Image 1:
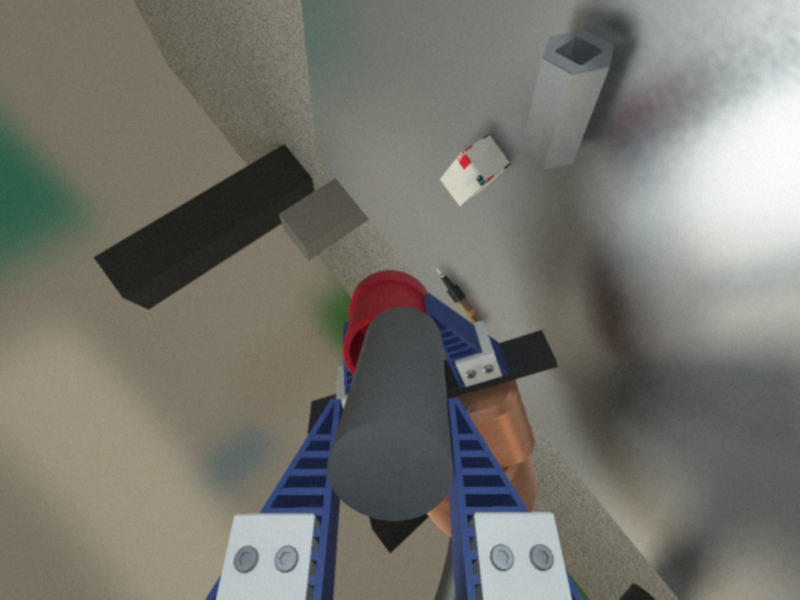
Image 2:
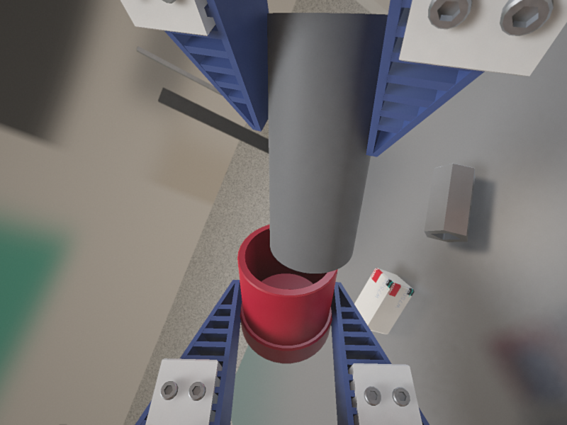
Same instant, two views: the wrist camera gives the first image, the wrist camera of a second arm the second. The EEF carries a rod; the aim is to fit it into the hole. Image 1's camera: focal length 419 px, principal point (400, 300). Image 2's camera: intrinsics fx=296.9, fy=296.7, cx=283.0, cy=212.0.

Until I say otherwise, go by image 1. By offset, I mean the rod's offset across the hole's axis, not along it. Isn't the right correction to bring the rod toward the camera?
No
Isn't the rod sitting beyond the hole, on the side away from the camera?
No
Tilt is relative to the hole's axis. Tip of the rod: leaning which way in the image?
Right
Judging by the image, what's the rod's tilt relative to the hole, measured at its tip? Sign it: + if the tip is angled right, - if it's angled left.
3°
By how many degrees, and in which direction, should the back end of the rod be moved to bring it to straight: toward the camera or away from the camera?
5°, away from the camera
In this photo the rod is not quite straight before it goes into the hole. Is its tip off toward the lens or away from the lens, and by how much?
Away from the lens, 5°
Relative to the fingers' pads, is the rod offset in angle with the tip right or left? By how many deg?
right, 4°
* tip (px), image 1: (403, 342)
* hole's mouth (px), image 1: (387, 353)
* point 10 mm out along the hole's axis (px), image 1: (386, 369)
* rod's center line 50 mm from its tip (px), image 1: (394, 430)
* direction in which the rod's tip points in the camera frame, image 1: [0.05, -0.36, 0.93]
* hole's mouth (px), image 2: (288, 253)
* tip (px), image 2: (311, 244)
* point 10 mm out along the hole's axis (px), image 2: (289, 231)
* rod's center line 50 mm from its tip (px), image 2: (324, 86)
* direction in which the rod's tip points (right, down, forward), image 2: [-0.01, 0.84, 0.54]
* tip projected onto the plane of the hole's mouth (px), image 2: (311, 247)
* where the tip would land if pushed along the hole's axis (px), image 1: (403, 340)
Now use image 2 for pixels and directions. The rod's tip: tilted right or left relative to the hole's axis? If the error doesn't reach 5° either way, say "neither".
neither
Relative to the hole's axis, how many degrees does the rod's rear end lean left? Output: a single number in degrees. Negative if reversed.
1
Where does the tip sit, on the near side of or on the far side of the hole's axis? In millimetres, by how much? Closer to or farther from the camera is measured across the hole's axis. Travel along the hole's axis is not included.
far side, 4 mm
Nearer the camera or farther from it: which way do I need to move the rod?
Nearer the camera.
